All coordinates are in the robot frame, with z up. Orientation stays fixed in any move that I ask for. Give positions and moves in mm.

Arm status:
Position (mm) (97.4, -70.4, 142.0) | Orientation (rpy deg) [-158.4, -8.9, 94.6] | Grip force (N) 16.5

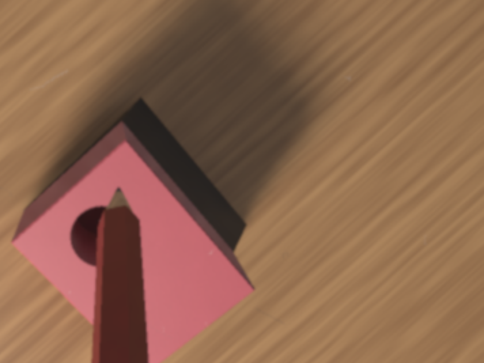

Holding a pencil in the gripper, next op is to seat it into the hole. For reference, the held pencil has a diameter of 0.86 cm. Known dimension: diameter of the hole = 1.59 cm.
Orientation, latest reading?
[-158.4, -8.9, 94.6]
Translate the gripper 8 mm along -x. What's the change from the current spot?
(-8.0, 0.0, 0.0)
